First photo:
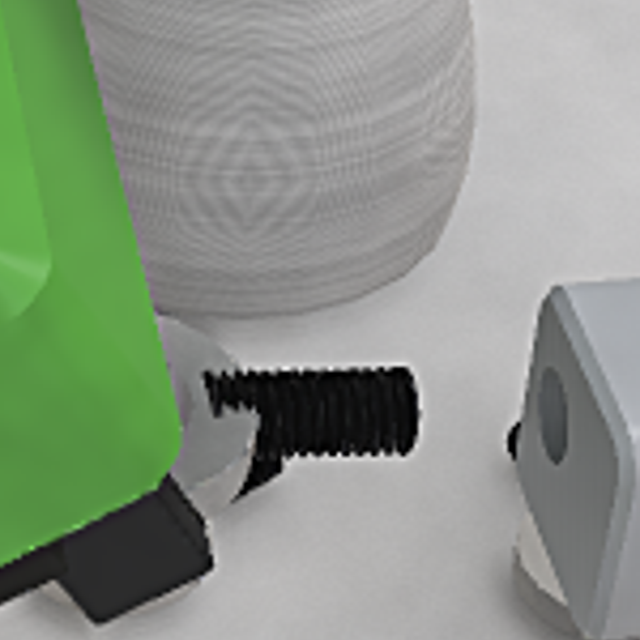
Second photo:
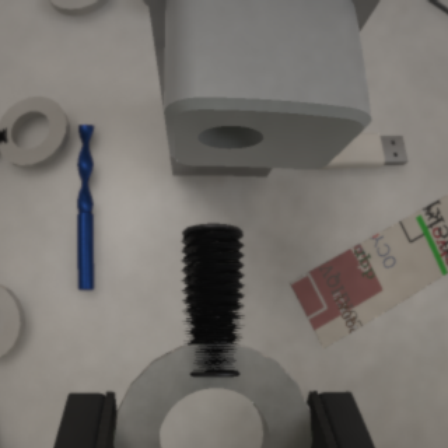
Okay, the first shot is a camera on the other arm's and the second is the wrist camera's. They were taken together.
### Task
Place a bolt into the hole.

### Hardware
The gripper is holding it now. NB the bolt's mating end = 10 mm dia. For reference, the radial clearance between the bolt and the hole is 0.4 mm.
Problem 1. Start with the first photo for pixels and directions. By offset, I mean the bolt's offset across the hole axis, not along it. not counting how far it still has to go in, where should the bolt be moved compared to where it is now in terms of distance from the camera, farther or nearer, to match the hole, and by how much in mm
nearer, 2 mm
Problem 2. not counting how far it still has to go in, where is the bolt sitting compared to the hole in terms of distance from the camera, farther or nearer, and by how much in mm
farther, 2 mm
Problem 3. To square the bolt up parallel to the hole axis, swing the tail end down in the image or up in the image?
down
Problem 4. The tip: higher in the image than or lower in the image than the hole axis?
higher
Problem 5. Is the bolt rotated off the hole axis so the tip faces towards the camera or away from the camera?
away
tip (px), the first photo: [406, 410]
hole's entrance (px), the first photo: [553, 415]
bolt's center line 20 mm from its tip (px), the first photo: [228, 415]
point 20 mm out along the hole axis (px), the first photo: [375, 431]
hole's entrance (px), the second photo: [230, 138]
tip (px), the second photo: [212, 230]
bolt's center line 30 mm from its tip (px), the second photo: [213, 421]
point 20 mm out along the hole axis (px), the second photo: [232, 257]
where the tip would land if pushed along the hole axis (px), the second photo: [211, 137]
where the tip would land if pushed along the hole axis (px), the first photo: [545, 398]
